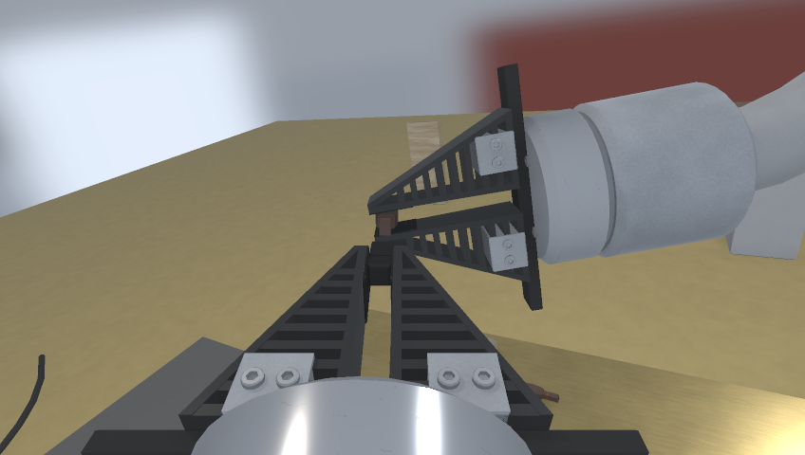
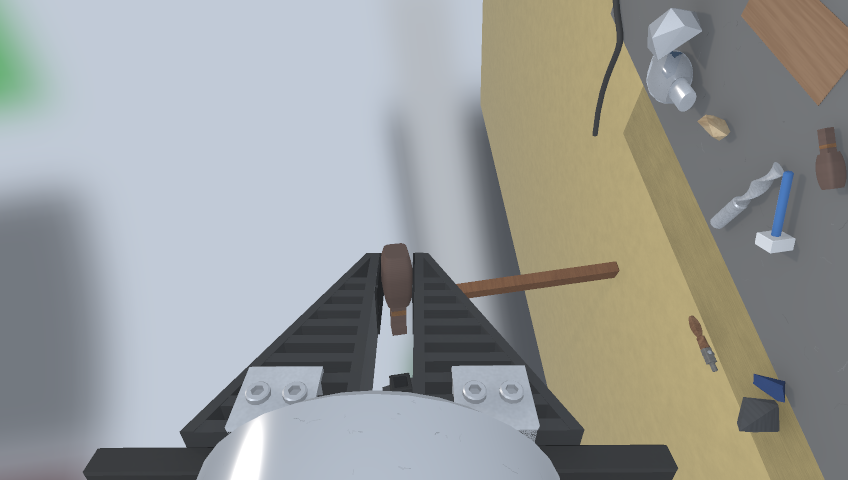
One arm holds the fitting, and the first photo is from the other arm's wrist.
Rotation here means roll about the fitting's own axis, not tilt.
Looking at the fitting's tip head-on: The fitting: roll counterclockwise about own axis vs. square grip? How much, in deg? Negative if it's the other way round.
-11
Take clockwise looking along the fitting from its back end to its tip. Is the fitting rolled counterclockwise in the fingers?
yes
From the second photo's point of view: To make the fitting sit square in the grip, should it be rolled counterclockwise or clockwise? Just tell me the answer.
clockwise
